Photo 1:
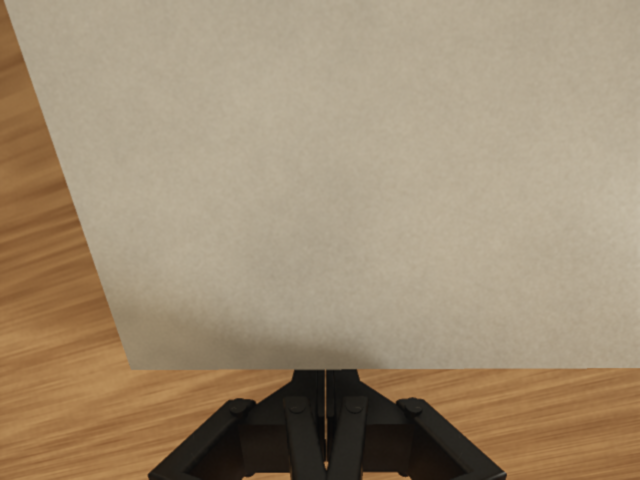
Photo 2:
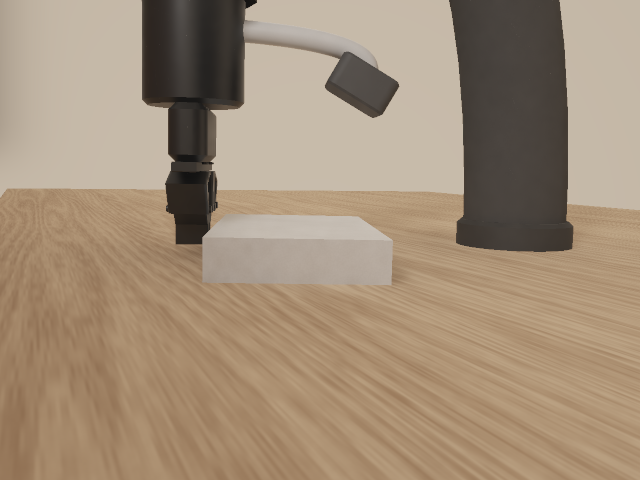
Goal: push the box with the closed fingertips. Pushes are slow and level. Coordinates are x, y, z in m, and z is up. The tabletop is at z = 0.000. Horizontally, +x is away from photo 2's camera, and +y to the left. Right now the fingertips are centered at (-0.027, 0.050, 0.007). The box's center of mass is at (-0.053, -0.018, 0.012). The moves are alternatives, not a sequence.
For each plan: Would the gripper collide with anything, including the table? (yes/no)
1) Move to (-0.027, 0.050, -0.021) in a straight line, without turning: yes
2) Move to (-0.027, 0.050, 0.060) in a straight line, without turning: no
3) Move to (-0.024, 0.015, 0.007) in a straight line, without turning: yes
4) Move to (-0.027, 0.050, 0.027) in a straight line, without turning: no
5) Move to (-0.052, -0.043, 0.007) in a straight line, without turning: yes
